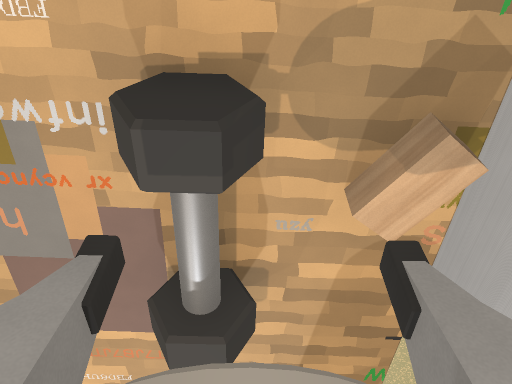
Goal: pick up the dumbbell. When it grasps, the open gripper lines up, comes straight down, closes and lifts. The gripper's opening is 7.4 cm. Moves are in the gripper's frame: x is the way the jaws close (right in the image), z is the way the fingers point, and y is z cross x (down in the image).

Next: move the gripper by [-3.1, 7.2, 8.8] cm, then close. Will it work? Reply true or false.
true

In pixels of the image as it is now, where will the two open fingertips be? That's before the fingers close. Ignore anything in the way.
[132, 235] and [262, 237]
